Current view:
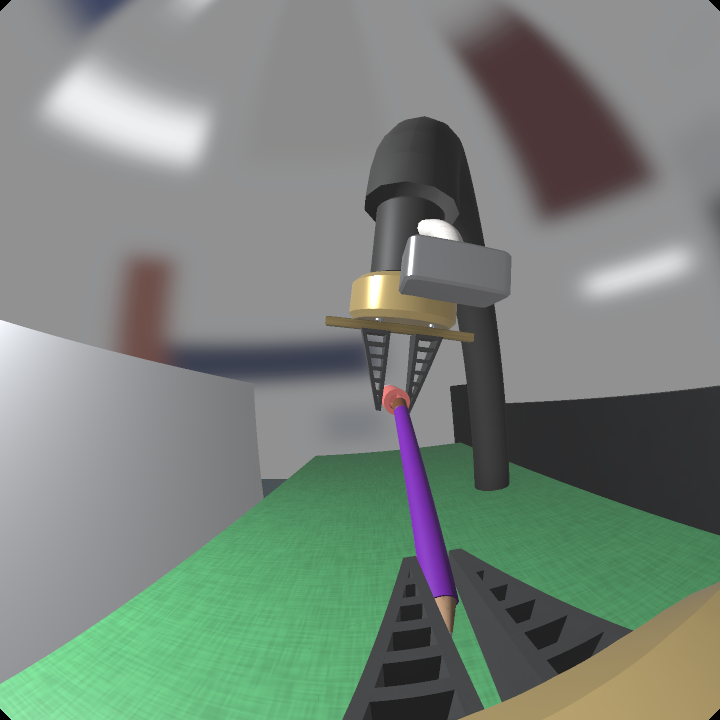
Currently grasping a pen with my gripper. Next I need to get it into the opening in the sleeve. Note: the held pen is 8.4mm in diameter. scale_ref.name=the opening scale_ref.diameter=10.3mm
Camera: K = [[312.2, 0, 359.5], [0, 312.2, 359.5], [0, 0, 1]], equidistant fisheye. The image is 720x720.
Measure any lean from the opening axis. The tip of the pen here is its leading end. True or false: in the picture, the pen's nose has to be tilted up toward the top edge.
False

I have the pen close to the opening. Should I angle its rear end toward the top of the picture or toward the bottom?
Top

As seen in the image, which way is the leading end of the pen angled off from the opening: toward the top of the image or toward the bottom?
top

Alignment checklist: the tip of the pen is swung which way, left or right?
right

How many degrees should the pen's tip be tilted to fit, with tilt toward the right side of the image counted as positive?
-3.6°
